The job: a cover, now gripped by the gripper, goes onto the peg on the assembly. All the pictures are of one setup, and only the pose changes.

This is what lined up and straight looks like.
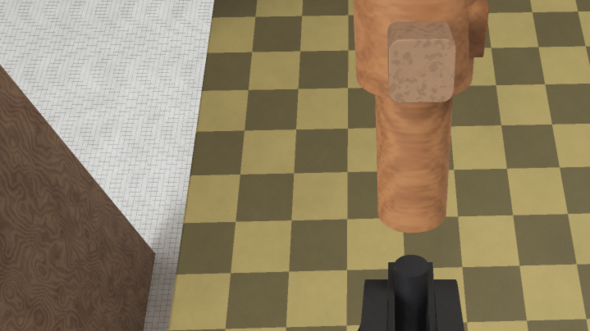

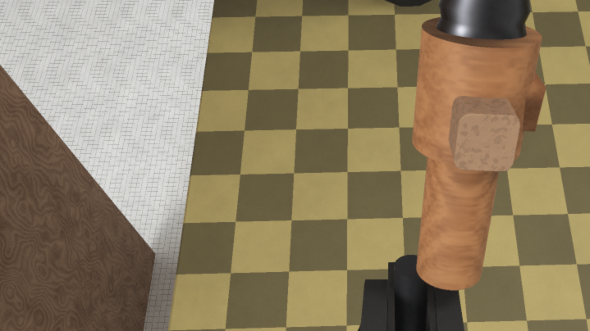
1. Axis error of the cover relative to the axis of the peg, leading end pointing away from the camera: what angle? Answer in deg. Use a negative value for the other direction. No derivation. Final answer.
-4.8
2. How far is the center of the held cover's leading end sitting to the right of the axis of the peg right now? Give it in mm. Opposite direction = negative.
6.2
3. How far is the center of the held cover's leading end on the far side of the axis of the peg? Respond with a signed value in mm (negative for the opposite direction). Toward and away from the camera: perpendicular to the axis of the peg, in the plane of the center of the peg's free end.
-1.9
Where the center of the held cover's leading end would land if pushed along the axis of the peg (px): (448, 274)
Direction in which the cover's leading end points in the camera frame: [-0.07, 0.84, 0.54]

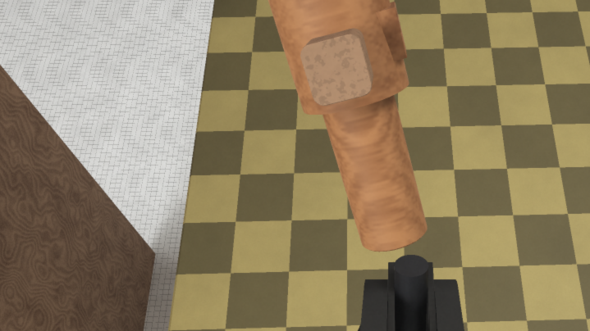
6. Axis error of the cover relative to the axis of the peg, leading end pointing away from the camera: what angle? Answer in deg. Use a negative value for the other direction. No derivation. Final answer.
-12.1
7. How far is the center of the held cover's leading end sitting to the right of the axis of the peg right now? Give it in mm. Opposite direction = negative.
-2.7
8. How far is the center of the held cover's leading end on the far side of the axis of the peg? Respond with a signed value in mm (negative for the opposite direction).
-1.6
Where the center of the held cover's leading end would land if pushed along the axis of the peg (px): (394, 271)
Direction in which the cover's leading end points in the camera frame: [0.24, 0.88, 0.41]
